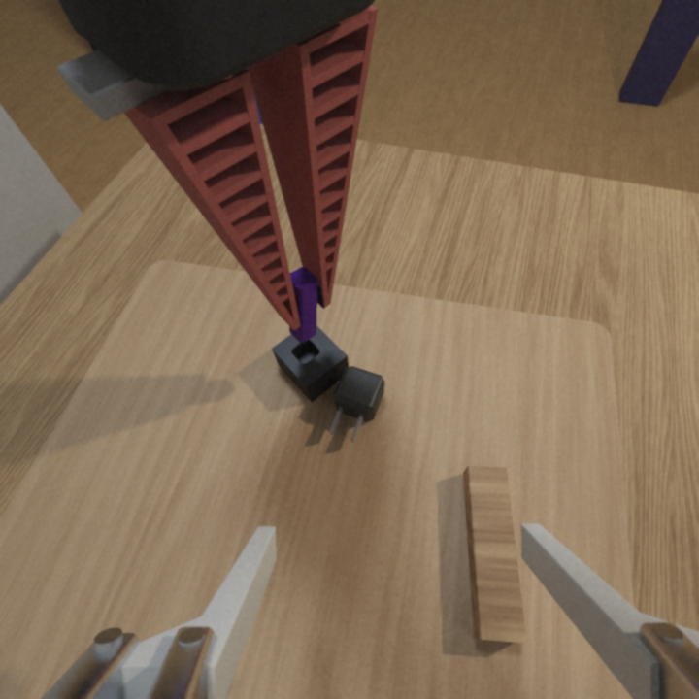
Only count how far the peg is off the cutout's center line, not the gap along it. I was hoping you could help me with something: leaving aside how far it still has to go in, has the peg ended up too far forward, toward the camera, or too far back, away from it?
forward
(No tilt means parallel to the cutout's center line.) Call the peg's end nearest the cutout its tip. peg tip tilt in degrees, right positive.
-9
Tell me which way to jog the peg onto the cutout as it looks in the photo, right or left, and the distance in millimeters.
Left, 1.5 millimeters
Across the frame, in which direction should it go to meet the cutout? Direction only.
left
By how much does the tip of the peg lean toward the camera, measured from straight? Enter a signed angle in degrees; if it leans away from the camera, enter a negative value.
4°
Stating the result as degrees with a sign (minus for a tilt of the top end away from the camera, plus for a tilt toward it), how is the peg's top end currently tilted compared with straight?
-4°
